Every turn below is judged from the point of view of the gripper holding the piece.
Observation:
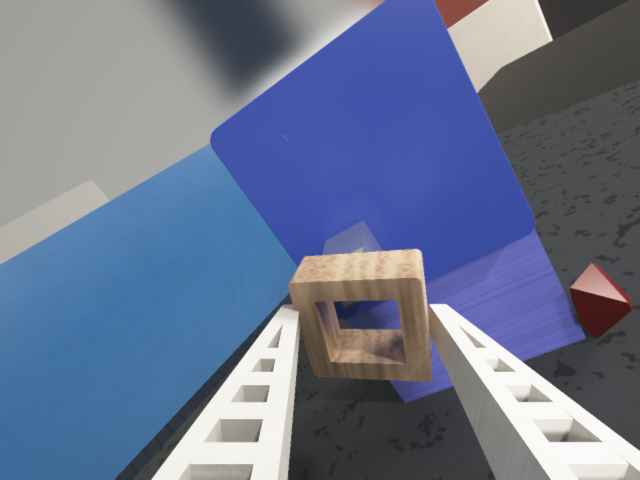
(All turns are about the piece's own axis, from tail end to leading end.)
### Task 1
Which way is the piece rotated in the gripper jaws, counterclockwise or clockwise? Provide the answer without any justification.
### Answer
Counterclockwise
